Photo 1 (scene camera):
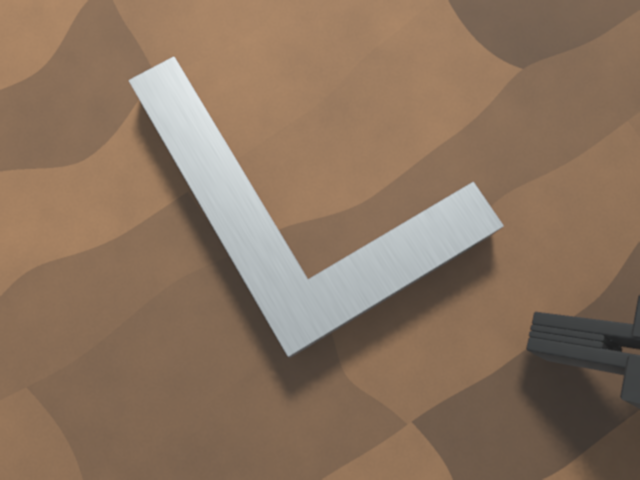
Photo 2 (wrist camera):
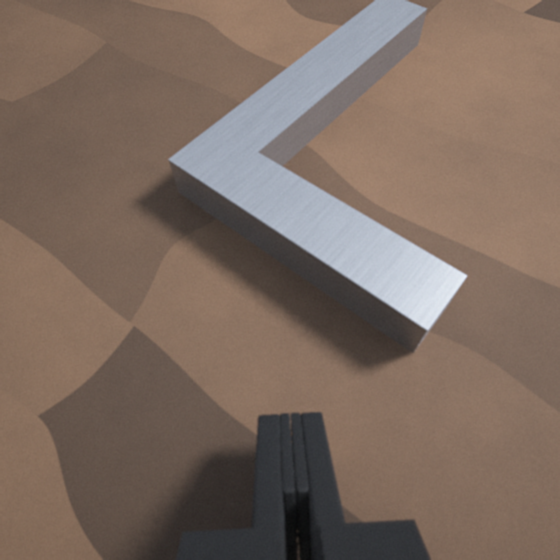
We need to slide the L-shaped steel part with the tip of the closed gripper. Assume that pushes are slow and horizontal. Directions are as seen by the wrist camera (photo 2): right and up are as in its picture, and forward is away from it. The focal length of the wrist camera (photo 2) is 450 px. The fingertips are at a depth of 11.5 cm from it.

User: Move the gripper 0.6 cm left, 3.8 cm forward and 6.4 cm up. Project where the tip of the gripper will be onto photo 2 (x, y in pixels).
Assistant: [271, 216]

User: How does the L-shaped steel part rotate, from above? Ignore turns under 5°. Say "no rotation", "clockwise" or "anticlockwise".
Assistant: no rotation

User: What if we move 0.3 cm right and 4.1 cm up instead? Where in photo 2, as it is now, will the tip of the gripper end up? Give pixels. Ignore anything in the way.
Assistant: [301, 283]
